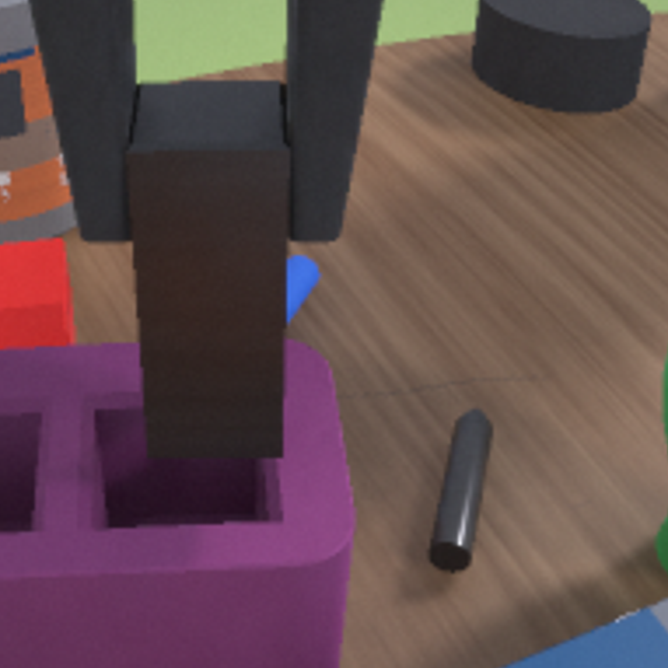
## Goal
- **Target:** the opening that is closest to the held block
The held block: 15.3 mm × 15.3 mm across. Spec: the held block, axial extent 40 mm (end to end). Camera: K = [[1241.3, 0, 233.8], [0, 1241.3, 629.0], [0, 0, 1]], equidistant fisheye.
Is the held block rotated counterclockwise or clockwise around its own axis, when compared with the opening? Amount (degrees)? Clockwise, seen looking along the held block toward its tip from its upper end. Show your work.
Across its tip, its midline runs from [156, 419] to [275, 418]
Matched to the opening, that would run from [156, 421] to [275, 416]
So it's rolled about 3° clockwise
Answer: clockwise, 3°
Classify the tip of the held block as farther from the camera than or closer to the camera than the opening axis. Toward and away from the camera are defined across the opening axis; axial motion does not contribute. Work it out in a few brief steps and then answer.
Tip at [215, 418], opening at [177, 454]
Gap along the axis ≈ 7.0 mm
Pushed straight in, it lands at [216, 461]
Its miss has a component of 8.8 px closer to the camera
Scale that way ≈ 5.67 px/mm
Offset = 8.8 / 5.67 = 1.6 mm
Answer: closer
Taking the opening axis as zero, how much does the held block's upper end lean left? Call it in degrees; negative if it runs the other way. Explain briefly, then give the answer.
Tip at [215, 418]
30 mm back along its center line: [210, 197]
If it were straight, that would be at [212, 203]
The difference has a component of 1.6 px left
At about 9.82 px/mm, that's 1.6 / 9.82 = 0.2 mm
Its upper end leans asin(0.2 / 30) = 0° that way
Answer: 0
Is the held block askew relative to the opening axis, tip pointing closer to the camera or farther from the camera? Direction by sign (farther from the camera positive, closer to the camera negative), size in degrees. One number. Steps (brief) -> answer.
Tip at [215, 418]
30 mm back along its center line: [210, 197]
If it were straight, that would be at [212, 203]
The difference has a component of 5.9 px farther from the camera
At about 5.12 px/mm, that's 5.9 / 5.12 = 1.2 mm
Its upper end leans asin(1.2 / 30) = 2° that way, so its tip points closer to the camera
Answer: -2
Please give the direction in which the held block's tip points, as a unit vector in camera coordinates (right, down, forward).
[0.01, 0.65, 0.76]
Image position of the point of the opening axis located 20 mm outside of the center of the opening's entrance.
[171, 325]
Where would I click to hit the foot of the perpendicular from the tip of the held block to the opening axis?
[175, 411]
